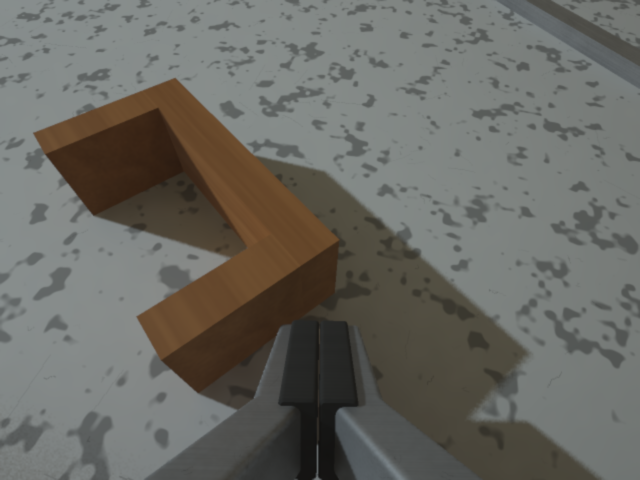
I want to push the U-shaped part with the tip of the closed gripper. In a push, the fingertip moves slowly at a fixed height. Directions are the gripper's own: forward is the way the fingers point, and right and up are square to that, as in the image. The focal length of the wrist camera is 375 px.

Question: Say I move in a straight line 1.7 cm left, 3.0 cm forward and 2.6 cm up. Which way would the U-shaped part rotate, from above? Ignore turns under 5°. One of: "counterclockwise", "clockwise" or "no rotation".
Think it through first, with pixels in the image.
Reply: The push goes from [319, 351] to [271, 231].
In the image, it goes mostly up.
The center of mass is at [205, 202]. Projected to the push's height, it's at [202, 193].
The push's line passes right of the center of mass.
Pushing up, right of the center of mass, turns it counterclockwise.
Answer: counterclockwise
